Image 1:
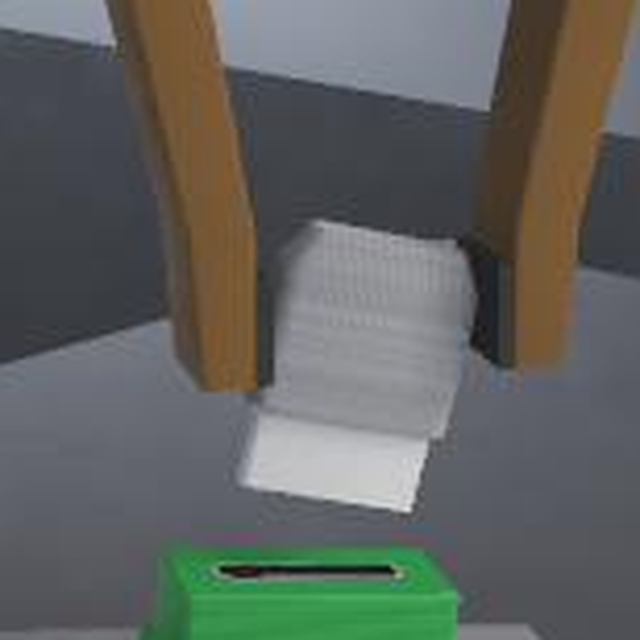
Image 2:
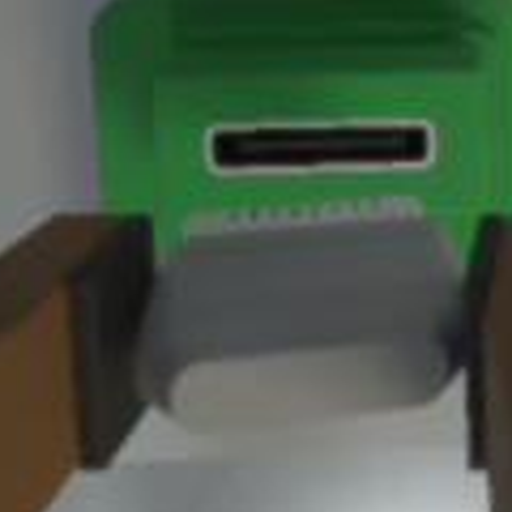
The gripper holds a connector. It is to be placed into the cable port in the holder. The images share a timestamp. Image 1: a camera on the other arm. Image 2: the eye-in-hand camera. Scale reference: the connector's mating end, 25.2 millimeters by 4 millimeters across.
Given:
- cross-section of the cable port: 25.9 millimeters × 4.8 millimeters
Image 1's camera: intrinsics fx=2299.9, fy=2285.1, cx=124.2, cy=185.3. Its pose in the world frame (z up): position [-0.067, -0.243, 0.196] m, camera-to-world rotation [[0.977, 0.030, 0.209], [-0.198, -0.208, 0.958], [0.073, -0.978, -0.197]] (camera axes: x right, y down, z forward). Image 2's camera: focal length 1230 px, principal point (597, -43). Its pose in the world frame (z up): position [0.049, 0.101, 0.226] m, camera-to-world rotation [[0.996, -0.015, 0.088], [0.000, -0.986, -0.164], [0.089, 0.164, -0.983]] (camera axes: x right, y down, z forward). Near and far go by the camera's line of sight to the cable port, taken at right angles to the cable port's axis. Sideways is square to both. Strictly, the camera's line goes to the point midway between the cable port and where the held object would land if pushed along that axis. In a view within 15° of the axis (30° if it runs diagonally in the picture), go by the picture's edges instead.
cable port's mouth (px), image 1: (307, 570)
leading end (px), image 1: (323, 495)
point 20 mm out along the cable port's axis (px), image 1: (320, 437)
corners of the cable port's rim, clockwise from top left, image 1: (215, 565), (389, 564), (400, 576), (223, 577)
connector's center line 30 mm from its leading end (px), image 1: (375, 291)
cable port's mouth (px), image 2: (321, 146)
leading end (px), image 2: (305, 220)
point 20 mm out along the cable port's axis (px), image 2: (296, 205)
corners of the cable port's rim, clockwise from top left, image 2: (211, 130), (427, 124), (428, 161), (213, 168)
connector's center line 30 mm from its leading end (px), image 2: (311, 343)
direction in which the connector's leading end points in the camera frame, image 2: [-0.24, -0.16, 0.96]
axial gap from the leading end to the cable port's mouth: 12.9 mm
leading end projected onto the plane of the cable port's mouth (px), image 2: (320, 181)
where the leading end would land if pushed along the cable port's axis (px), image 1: (315, 582)

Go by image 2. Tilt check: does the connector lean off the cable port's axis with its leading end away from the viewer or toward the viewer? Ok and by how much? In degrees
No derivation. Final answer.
away, 3.7°

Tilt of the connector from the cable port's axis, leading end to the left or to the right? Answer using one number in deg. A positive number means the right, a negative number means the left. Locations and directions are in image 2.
-8.2

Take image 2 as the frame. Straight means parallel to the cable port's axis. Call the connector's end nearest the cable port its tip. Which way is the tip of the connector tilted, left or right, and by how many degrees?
Left, 8.2 degrees

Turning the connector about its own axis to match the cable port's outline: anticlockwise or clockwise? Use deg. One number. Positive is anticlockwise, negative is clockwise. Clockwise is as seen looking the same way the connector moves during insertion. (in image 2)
0.0

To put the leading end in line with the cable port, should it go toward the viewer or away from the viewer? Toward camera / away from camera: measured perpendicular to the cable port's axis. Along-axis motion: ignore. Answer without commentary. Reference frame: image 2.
toward

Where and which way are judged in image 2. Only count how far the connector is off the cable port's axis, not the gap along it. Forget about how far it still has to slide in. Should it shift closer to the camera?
Yes
